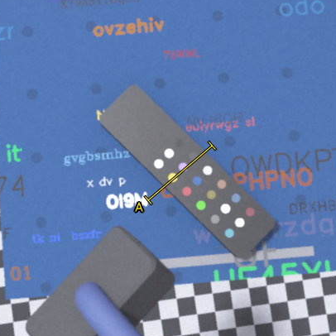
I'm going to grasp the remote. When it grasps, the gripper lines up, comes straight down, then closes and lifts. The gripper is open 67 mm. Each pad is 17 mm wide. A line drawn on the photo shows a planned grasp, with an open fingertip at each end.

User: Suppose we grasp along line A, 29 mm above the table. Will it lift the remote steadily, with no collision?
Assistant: No.
